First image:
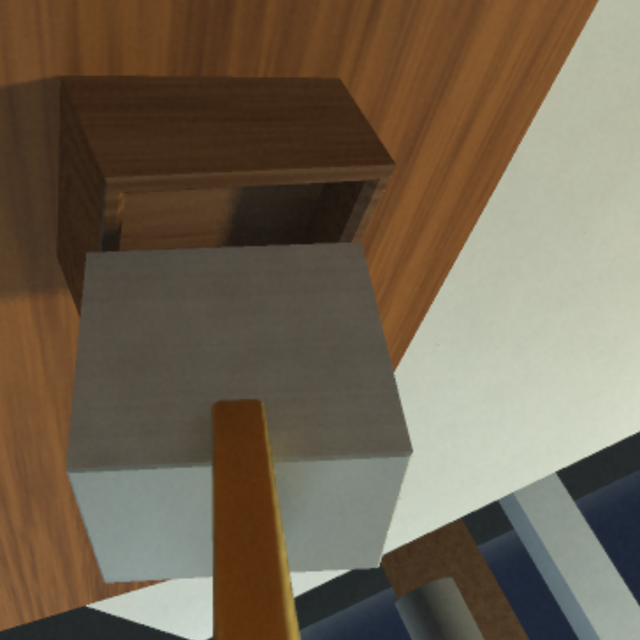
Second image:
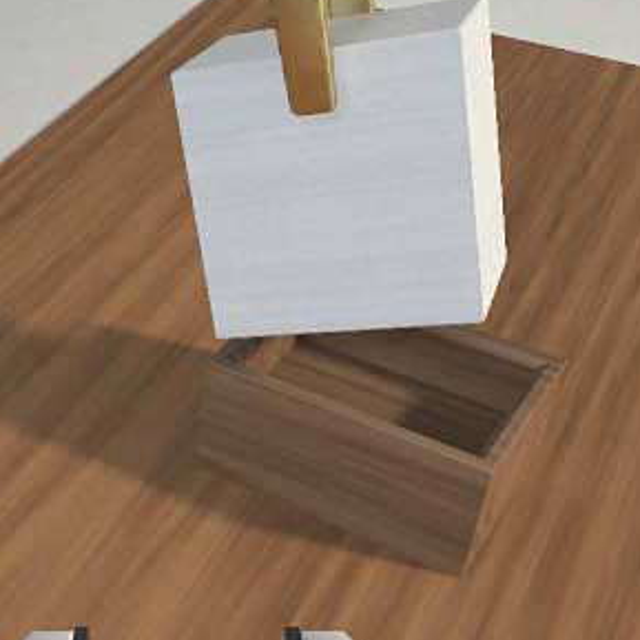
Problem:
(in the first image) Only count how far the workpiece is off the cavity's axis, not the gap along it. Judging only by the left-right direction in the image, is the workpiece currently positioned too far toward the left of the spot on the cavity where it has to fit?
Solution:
Yes

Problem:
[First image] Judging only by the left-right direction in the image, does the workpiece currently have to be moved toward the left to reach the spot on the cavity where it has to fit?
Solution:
No

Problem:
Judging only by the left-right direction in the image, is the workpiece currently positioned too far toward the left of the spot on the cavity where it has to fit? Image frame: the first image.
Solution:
Yes

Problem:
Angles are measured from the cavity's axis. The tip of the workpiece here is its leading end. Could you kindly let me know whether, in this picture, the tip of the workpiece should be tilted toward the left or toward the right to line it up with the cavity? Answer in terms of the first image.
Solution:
The tip should be tilted toward the left.

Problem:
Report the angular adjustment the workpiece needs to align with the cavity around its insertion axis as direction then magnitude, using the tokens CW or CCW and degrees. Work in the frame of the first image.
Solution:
CW 13

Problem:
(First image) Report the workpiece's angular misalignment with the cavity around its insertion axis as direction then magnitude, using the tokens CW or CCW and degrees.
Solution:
CCW 13

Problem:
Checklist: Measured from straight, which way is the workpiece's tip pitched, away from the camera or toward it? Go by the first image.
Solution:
The tip is pitched 16° away from the camera.

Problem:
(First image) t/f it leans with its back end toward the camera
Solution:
true
